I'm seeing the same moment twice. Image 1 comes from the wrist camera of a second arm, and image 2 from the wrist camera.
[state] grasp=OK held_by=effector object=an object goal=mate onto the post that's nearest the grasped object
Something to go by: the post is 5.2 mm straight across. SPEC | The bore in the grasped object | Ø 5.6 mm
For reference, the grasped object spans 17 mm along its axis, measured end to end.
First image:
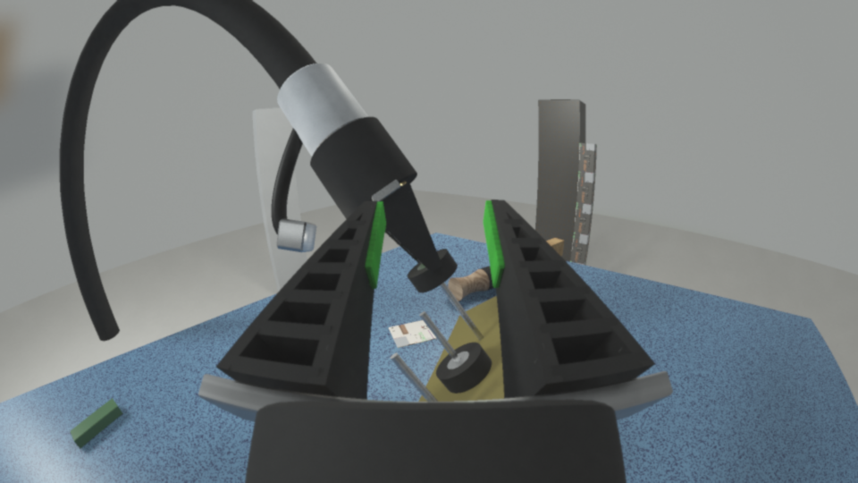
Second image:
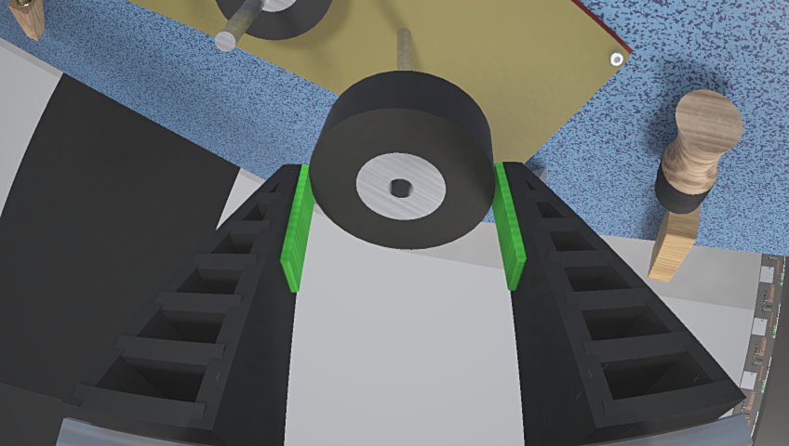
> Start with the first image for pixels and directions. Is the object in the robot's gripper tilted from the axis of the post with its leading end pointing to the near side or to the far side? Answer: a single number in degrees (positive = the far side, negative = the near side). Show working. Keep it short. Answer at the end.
If it were straight, the object would be seen about 79° from end-on
It's seen about 73° from end-on
Its rear end leans 79 - 73 = 6° to the near side, so its leading end points to the far side
Final answer: +6
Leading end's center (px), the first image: (437, 278)
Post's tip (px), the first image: (441, 283)
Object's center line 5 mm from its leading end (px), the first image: (434, 273)
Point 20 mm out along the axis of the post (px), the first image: (428, 265)
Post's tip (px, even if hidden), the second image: (406, 129)
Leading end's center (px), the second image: (407, 143)
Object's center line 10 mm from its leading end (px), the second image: (403, 169)
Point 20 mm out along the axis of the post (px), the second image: (408, 181)
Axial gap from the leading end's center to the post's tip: 6.0 mm
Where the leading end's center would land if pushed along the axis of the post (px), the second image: (406, 129)
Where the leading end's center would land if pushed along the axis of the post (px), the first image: (441, 283)
